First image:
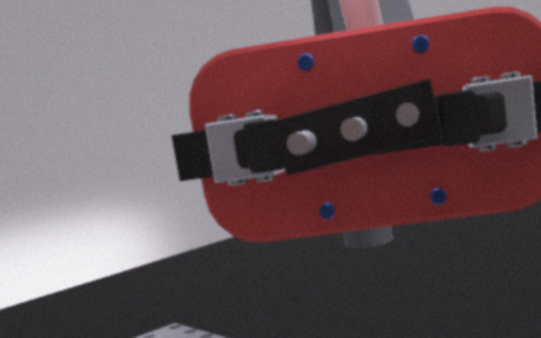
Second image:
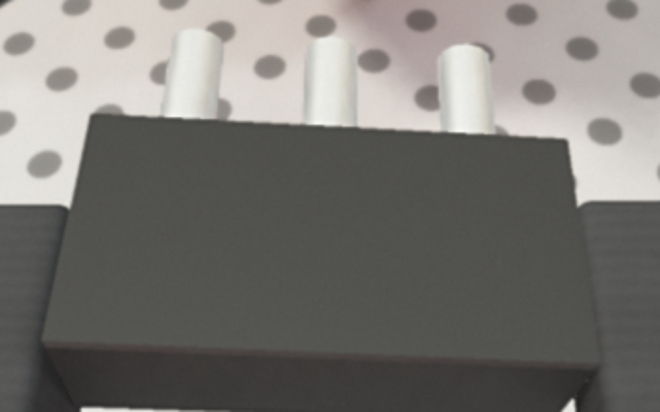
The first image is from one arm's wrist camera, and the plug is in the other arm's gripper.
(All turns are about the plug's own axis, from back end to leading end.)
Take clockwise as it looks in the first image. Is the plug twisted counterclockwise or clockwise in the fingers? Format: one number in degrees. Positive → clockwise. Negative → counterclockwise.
-7
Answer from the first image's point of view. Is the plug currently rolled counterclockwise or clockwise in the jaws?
counterclockwise
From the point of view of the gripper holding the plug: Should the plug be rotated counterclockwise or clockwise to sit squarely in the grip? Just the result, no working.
counterclockwise
